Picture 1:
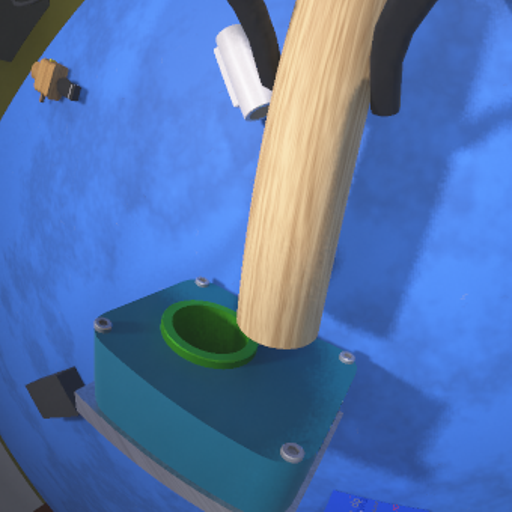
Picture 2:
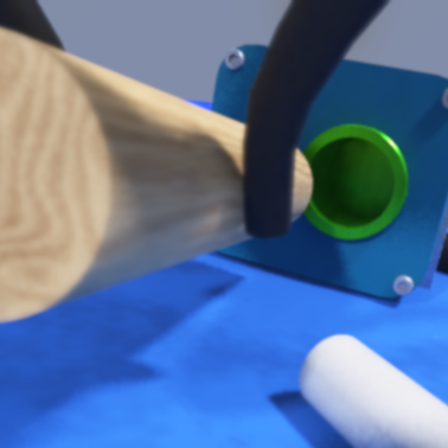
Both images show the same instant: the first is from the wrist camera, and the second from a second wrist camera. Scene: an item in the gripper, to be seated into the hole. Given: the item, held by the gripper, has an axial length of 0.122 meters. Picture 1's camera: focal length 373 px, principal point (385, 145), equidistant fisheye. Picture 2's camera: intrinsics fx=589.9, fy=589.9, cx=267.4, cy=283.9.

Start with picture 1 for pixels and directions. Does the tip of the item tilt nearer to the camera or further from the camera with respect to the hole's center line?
Further
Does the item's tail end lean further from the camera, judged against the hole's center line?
No
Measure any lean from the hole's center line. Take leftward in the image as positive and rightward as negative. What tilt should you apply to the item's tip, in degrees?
7°
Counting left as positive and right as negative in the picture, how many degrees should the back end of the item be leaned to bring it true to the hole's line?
-7°
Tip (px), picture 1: (278, 323)
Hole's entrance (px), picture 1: (210, 327)
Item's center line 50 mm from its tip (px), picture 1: (304, 172)
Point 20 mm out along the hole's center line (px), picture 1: (222, 279)
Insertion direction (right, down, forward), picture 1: [-0.35, 0.94, 0.01]
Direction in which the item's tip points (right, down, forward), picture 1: [-0.23, 0.97, 0.09]
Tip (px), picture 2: (267, 184)
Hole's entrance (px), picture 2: (348, 183)
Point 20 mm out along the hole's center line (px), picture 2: (333, 188)
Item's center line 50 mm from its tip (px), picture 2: (215, 183)
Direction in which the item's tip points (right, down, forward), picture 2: [0.21, -0.16, 0.96]
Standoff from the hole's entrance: 0.0130 m
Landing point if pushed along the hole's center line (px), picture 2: (281, 181)
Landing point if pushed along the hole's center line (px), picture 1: (268, 353)
